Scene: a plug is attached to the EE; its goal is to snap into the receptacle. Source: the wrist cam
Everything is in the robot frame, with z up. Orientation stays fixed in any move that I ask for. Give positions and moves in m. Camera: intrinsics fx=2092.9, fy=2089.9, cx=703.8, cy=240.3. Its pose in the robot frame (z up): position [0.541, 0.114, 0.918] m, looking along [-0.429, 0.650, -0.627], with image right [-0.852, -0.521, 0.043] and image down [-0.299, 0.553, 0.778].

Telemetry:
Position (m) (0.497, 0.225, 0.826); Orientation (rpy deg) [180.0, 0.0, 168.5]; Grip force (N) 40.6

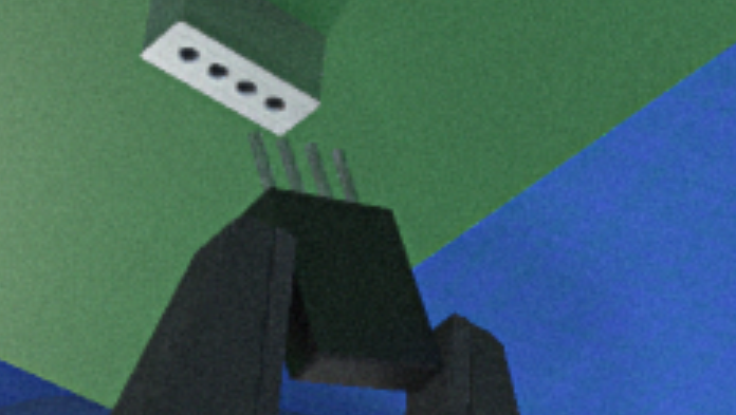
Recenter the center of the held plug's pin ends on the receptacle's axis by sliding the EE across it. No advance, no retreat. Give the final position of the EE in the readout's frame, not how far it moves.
(0.503, 0.224, 0.826)
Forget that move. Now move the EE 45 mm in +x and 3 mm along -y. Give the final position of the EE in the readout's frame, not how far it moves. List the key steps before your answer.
Now at (0.497, 0.225, 0.826)
Move by (0.045, -0.003, 0.000)
x: 0.497 + 0.045 = 0.542
y: 0.225 - 0.003 = 0.222
z: 0.826 + 0.000 = 0.826
Answer: (0.542, 0.222, 0.826)
